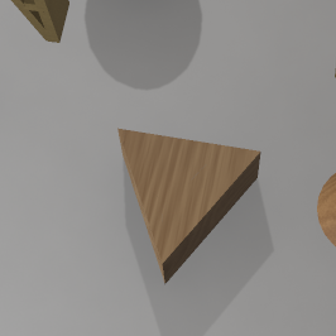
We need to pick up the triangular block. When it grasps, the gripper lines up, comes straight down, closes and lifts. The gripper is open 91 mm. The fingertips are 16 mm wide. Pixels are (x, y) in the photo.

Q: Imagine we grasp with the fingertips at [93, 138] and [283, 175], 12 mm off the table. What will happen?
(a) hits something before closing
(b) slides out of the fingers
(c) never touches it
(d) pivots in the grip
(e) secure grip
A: e
